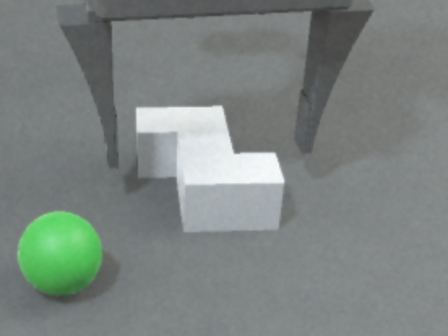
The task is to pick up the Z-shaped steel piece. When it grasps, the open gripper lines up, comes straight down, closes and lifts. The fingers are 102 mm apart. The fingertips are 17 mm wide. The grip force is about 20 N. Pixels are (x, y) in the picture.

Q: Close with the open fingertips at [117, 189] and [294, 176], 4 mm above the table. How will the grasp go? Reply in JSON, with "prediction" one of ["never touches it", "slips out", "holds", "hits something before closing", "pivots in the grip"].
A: {"prediction": "holds"}
